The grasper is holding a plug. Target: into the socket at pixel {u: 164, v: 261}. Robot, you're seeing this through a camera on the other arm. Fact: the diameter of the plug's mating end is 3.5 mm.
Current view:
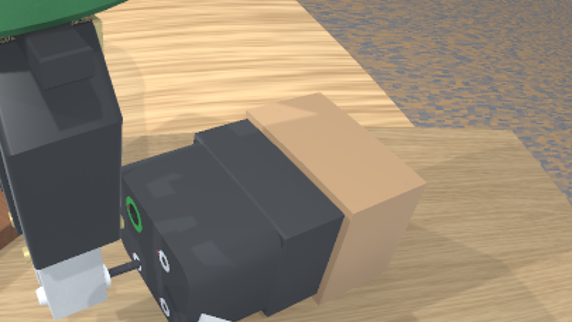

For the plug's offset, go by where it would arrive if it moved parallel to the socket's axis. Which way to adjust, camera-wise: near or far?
Near.
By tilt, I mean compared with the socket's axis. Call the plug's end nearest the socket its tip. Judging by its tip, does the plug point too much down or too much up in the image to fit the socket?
down
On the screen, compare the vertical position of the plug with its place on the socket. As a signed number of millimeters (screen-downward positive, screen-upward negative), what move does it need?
+3 mm
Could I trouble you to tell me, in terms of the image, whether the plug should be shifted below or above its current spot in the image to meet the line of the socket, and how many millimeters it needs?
Below, 3 mm
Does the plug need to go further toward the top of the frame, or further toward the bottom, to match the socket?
Further toward the bottom
